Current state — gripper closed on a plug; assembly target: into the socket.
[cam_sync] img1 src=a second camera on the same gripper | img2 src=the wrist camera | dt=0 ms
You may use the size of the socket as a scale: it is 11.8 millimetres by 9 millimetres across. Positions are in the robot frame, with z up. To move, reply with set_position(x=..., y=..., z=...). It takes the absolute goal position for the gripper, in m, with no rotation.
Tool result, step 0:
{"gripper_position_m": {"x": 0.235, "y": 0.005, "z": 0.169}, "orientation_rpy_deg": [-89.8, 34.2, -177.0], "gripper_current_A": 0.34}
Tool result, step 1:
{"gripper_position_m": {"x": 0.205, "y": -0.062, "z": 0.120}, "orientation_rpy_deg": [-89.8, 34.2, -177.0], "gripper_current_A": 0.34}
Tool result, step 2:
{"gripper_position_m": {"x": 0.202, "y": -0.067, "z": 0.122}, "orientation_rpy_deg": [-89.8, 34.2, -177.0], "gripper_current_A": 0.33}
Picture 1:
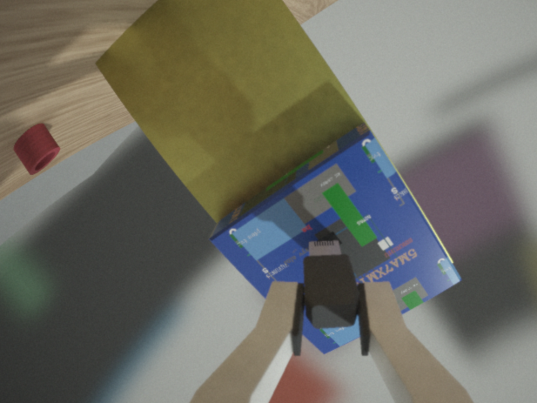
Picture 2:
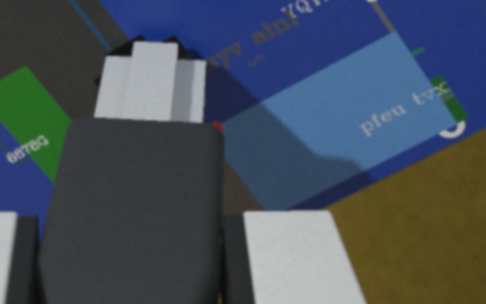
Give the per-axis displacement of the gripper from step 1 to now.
{"x": -0.003, "y": -0.005, "z": 0.002}
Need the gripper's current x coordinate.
0.202
